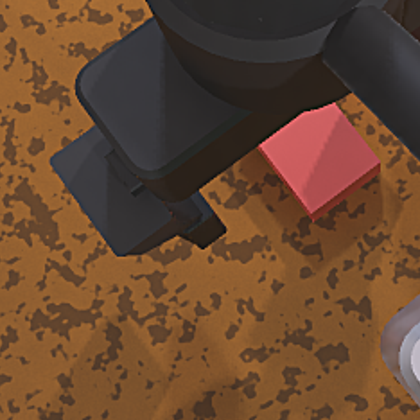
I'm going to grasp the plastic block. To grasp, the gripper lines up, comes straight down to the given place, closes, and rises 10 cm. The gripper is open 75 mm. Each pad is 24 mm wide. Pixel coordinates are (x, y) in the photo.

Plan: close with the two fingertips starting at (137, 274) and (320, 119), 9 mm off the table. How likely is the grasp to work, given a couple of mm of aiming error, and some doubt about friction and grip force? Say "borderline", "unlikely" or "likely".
unlikely
